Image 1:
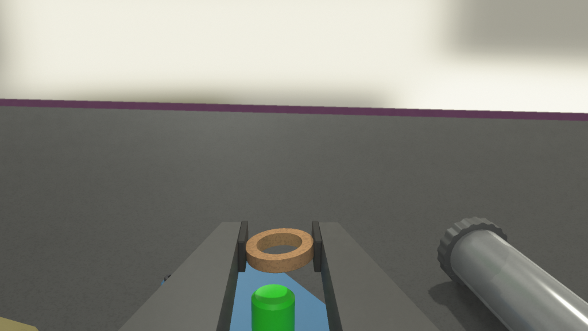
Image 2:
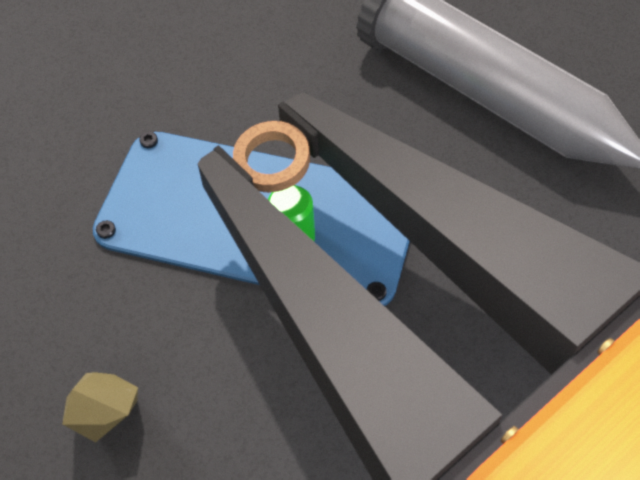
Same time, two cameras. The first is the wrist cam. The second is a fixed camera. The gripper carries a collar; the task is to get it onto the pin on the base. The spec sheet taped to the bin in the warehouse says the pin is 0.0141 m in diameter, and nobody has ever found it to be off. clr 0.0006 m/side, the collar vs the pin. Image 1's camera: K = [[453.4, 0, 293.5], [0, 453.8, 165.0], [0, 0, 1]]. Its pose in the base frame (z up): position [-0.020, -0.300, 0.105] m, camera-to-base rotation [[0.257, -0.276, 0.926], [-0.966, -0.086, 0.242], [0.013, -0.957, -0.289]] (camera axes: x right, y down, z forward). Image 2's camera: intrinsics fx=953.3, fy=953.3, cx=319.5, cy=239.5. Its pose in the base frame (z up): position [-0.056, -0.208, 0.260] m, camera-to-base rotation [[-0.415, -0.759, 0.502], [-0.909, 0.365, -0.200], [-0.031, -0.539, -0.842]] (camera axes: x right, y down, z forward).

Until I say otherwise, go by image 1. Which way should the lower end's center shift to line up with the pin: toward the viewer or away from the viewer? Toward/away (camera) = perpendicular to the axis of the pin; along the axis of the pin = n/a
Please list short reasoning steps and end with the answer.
Image 1: lower end at (280, 255), pin at (273, 294)
Image 2: lower end at (272, 161), pin at (289, 201)
Let g be the gap along the axis, d the offset away from image 1's camera, and s the offset to the right in image 1
s ≈ 2.4 mm
In image 1 it looks 12.3 mm out along the axis: 0.84 g + 0.54 d - 0.01 s = 12.3
In image 2 it looks -3.8 mm across the axis (right is positive): -0.58 d + 0.81 s = -3.8
Solving: g = 8.3 mm, d = 9.9 mm
=> Toward
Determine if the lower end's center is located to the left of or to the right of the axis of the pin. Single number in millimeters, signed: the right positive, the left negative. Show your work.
Lower end at (280, 255), pin at (273, 294)
Gap along the axis ≈ 8.3 mm
Pushed straight on, it lands at (280, 277)
Its miss has a component of 7.2 px to the right
Scale that way ≈ 3.03 px/mm
Offset = 7.2 / 3.03 = 2.4 mm
=> 2.4
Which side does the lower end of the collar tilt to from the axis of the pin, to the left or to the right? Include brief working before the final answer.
Lower end at (280, 255)
10 mm back along its center line: (277, 228)
If it were straight, that would be at (280, 228)
The difference has a component of 2.7 px to the left
At about 3.04 px/mm, that's 2.7 / 3.04 = 0.9 mm
Its top leans asin(0.9 / 10) = 5° that way, so its lower end points to the right
=> Right
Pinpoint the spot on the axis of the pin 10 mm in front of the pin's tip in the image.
(273, 266)
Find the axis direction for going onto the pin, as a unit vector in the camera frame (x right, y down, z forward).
[-0.01, 0.96, 0.29]
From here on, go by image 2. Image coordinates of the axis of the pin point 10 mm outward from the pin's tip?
(287, 181)
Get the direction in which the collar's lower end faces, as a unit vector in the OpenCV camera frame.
[0.10, 0.48, 0.87]
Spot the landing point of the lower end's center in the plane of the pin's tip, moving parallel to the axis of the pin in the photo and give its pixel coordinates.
(274, 177)
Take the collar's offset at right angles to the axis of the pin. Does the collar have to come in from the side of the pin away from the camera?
Yes
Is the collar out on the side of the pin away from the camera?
Yes
